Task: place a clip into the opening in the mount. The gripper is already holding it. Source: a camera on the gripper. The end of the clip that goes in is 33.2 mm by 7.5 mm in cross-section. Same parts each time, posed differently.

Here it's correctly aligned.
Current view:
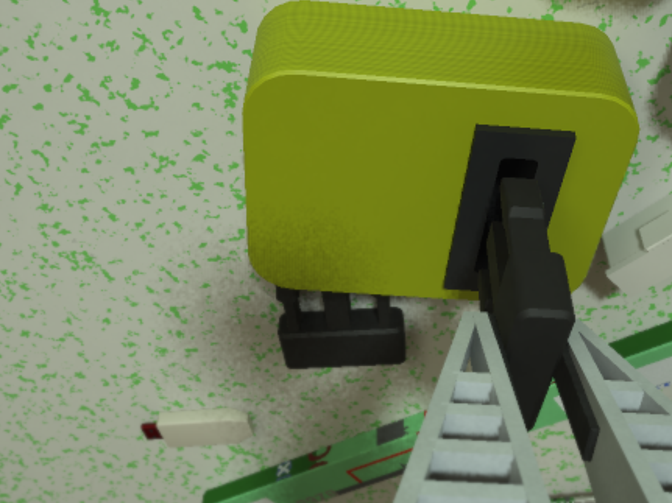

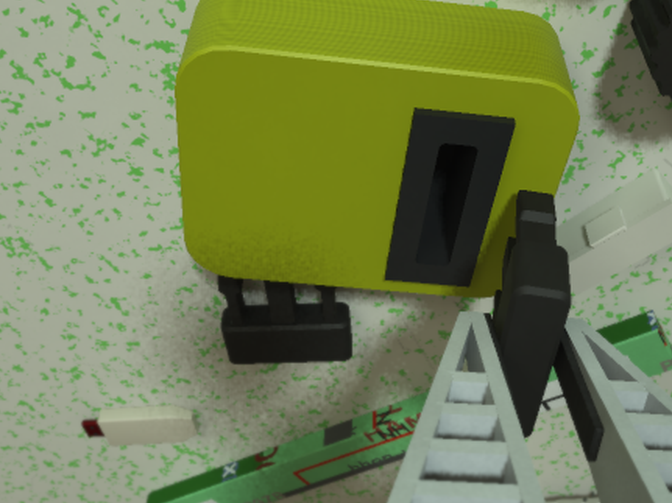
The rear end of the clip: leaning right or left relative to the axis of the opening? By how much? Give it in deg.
6° left

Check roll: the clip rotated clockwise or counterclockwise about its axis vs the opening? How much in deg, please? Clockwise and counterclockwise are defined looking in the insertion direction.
2° counterclockwise

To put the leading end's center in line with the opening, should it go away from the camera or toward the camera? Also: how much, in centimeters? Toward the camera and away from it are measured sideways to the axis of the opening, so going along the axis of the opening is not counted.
1.2 cm toward

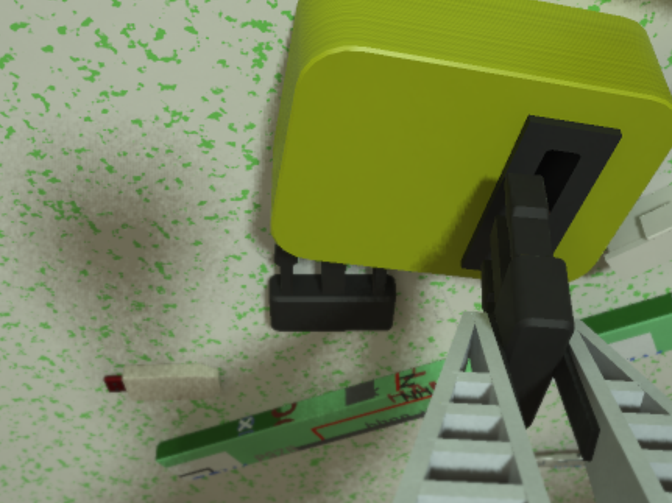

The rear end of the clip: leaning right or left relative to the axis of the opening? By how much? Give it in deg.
4° left

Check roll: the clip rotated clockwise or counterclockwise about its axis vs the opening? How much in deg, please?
8° counterclockwise

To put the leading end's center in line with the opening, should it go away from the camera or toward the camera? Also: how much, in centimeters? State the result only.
0.5 cm away

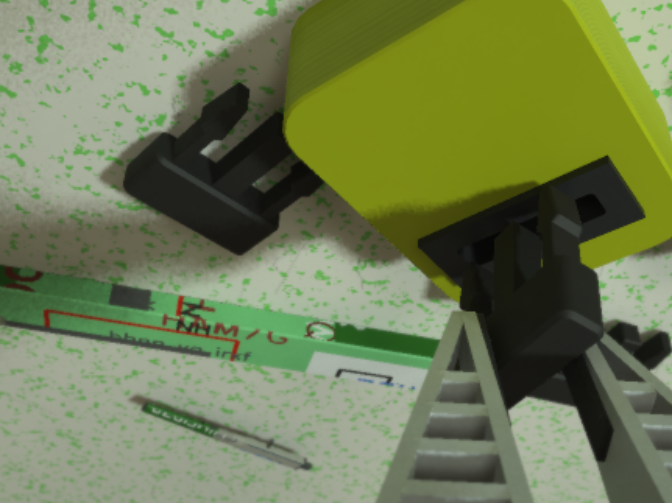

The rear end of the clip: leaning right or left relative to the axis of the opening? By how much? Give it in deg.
4° left

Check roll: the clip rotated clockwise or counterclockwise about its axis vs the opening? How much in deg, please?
23° counterclockwise

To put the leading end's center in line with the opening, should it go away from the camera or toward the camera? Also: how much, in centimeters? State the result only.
0.2 cm away

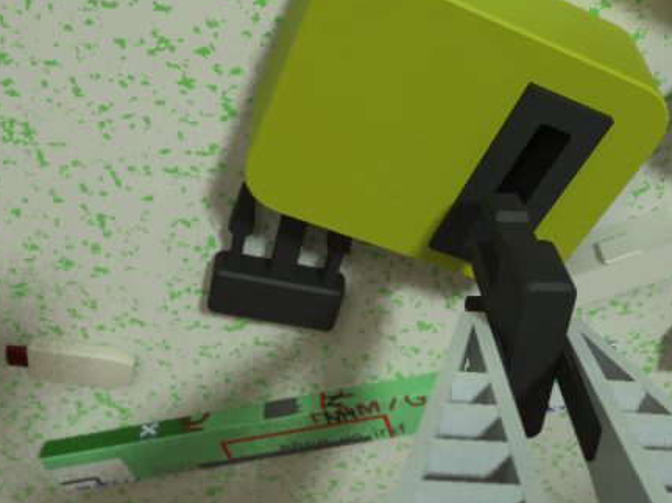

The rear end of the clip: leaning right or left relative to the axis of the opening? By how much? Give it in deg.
6° right

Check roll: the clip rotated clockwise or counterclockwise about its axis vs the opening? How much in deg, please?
20° counterclockwise

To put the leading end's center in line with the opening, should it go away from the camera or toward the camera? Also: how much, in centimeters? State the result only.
0.8 cm toward

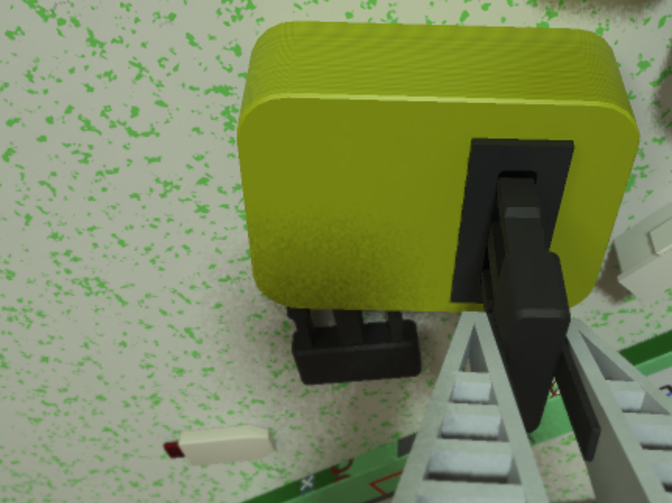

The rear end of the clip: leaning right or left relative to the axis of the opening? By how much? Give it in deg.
0°

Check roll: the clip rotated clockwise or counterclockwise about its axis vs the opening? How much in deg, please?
0°

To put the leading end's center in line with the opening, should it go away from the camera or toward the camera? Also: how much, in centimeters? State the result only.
0.0 cm
